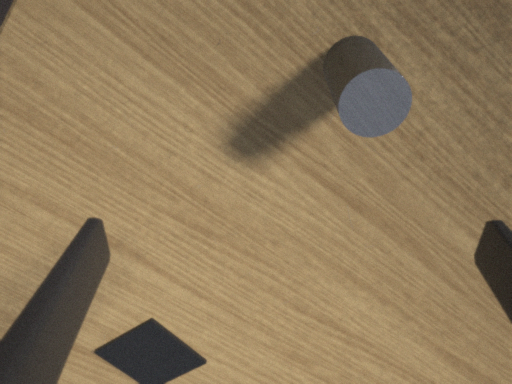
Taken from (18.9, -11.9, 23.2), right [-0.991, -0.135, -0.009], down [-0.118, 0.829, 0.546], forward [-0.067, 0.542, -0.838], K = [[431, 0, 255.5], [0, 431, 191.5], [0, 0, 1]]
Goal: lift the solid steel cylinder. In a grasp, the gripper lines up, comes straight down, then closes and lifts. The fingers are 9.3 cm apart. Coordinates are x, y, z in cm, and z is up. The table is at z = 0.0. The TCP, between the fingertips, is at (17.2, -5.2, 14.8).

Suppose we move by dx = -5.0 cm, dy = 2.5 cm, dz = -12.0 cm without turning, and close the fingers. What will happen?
The fingers miss it, and close on air.

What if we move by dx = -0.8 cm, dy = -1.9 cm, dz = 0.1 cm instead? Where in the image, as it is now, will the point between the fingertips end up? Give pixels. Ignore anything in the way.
(343, 178)

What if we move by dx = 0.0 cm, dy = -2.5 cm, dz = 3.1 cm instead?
(333, 244)
